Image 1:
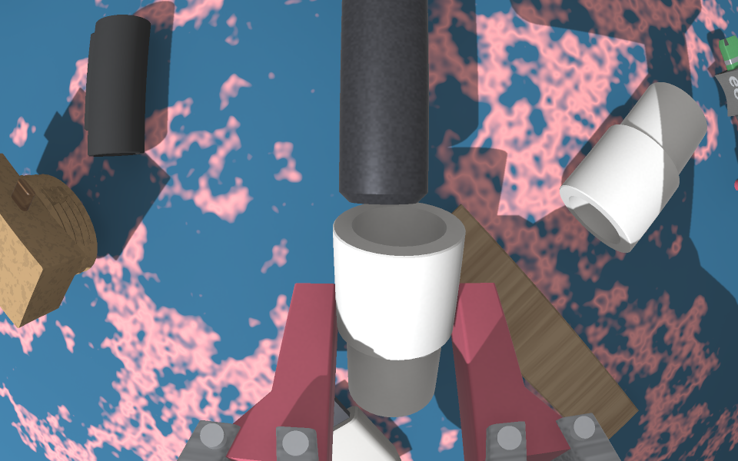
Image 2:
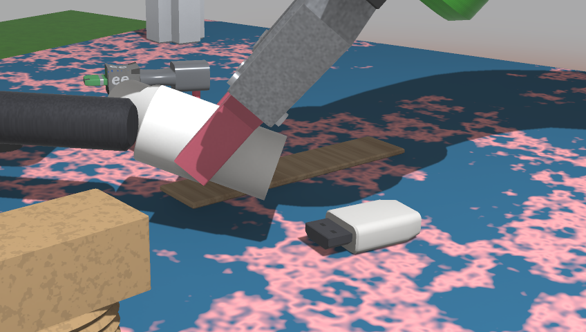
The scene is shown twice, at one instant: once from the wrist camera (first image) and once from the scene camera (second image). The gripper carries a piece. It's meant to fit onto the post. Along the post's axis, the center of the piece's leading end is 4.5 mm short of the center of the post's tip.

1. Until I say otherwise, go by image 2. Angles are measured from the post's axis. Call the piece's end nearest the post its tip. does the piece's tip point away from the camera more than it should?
no
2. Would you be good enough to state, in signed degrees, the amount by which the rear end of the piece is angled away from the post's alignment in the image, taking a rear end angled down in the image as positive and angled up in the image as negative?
+16.4°
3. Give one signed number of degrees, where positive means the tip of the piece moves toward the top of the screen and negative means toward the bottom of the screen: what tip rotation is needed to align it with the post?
-16.4
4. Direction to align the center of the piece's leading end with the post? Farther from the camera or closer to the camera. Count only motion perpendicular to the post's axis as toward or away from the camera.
closer
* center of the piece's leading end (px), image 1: x=399, y=224
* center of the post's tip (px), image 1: x=383, y=201
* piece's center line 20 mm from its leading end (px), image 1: x=395, y=305
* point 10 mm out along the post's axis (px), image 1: x=382, y=251
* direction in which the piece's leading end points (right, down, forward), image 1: [0.00, -0.90, -0.43]
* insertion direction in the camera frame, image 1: [0.01, -0.99, -0.14]
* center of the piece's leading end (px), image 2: x=148, y=122
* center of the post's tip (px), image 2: x=132, y=125
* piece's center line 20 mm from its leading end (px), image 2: x=204, y=142
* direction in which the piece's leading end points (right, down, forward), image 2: [-0.94, -0.34, -0.02]
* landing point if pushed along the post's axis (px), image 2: x=135, y=121
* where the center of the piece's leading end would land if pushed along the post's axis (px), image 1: x=399, y=202
